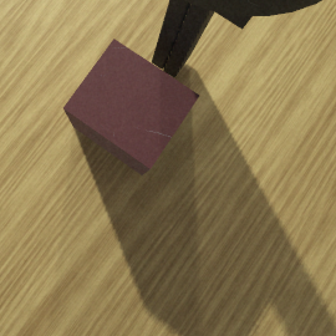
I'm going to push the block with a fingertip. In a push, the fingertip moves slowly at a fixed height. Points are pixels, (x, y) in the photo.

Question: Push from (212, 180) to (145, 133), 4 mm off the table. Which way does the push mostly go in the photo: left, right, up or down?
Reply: left

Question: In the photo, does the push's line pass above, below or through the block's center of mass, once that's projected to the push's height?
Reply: Through it

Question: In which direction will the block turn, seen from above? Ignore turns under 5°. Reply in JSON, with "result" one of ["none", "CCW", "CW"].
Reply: {"result": "none"}
